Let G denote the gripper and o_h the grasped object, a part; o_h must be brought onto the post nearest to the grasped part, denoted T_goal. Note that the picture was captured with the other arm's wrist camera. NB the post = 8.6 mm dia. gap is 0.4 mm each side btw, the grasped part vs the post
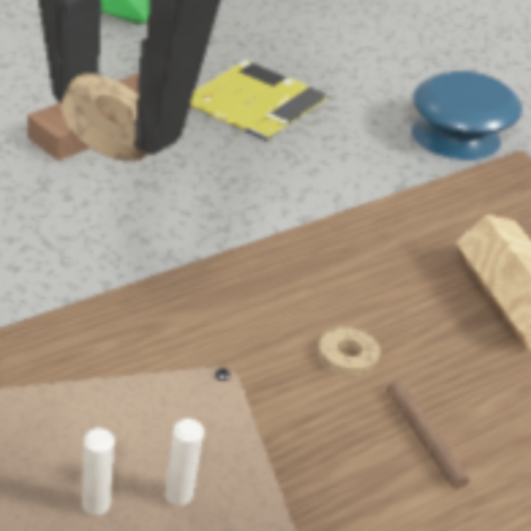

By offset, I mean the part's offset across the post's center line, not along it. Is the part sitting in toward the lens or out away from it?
out
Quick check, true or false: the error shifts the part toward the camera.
False
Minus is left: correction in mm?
1.6 mm
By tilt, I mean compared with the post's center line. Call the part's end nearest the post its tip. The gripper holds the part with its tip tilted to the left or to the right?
The tip is tilted to the left.
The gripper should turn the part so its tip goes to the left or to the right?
So the tip goes to the right.
